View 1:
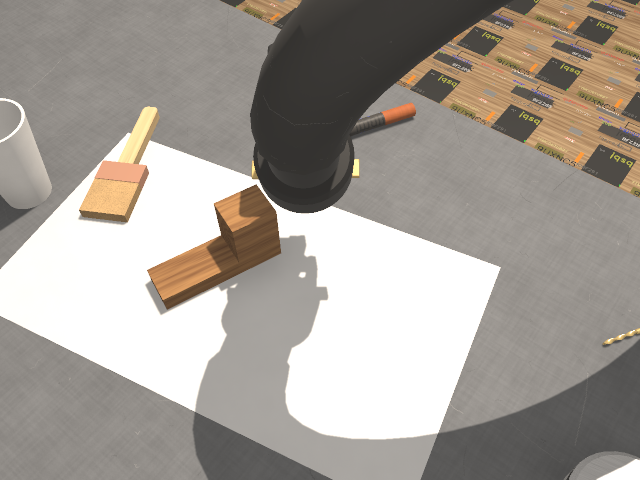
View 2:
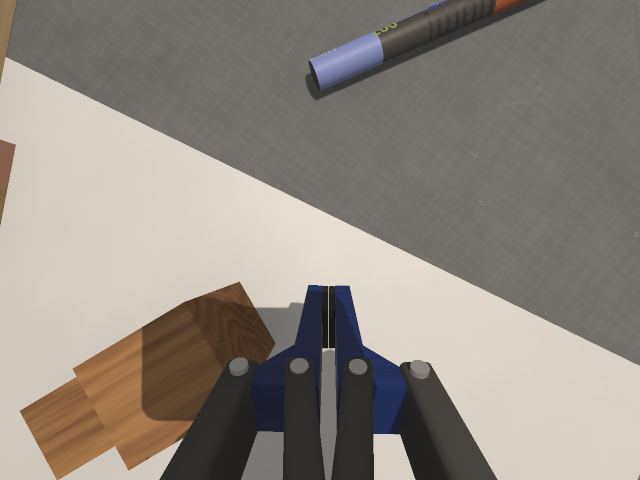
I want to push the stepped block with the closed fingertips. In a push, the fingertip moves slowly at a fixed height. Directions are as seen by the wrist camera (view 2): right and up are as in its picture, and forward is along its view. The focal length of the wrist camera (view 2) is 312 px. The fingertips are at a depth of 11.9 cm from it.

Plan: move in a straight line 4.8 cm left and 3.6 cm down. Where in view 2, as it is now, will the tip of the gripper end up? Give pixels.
(202, 398)

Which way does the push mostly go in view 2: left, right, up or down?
left

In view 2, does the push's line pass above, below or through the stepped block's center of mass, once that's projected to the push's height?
Below it

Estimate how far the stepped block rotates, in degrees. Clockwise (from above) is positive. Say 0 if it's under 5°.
20
